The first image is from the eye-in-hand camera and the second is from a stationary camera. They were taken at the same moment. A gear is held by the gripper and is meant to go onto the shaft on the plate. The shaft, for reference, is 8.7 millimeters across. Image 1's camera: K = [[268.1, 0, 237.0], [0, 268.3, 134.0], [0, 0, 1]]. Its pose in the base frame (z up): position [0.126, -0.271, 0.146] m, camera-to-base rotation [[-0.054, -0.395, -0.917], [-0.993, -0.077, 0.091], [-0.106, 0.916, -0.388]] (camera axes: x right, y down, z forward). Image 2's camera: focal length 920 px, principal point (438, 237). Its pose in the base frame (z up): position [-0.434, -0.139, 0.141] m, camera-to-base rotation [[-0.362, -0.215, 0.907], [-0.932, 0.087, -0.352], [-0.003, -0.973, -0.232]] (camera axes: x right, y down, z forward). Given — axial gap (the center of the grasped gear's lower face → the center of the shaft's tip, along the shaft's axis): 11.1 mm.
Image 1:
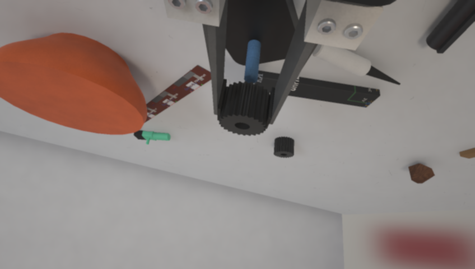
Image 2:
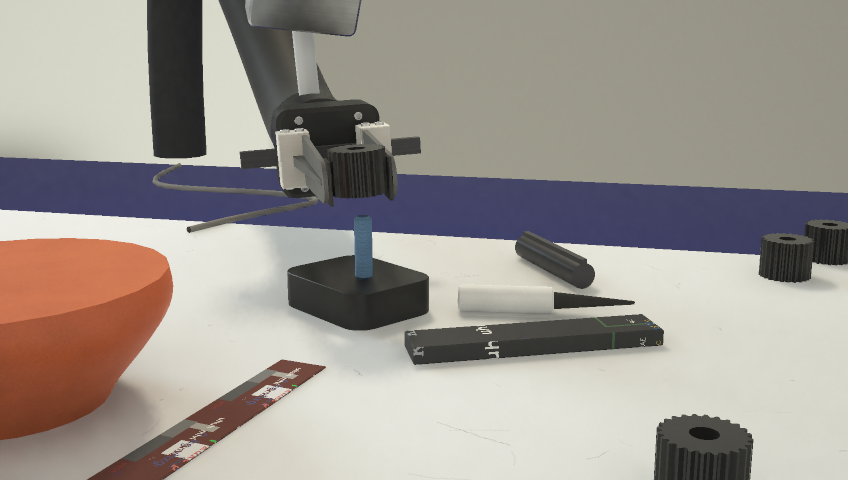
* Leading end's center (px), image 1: (247, 94)
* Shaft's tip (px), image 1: (250, 81)
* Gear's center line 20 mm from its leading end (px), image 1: (242, 123)
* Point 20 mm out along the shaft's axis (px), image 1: (247, 109)
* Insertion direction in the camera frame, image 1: [0.11, -0.92, 0.39]
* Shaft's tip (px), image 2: (362, 216)
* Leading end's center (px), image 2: (359, 192)
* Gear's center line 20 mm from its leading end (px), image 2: (356, 151)
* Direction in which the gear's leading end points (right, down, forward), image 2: [0.05, 0.97, 0.24]
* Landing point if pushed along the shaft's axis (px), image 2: (359, 215)
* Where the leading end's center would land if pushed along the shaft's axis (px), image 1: (249, 79)

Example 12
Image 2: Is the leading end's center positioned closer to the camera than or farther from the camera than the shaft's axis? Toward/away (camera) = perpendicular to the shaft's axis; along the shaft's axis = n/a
Farther

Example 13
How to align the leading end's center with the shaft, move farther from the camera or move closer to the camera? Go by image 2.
Closer

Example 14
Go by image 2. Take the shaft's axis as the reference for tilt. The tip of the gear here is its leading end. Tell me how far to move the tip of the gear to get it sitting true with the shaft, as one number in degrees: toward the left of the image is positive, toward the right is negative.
2.8°

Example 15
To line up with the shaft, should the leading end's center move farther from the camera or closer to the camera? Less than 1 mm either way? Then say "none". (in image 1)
Farther

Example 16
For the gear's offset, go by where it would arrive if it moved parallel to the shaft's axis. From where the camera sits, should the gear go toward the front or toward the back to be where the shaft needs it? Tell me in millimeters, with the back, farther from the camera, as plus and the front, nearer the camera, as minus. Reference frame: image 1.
+2.1 mm

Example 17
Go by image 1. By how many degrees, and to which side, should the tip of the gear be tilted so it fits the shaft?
2.8° to the left
